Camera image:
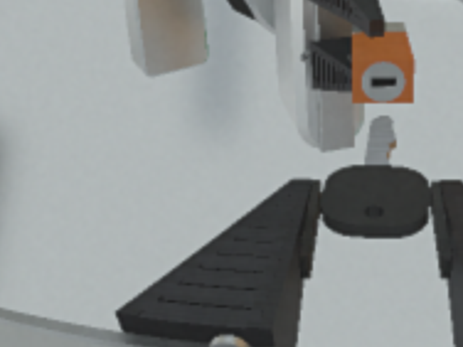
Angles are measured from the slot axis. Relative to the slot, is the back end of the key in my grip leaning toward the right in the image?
No
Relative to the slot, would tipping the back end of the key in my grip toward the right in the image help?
Yes
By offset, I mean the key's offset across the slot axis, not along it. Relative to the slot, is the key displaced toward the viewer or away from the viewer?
Away from the viewer
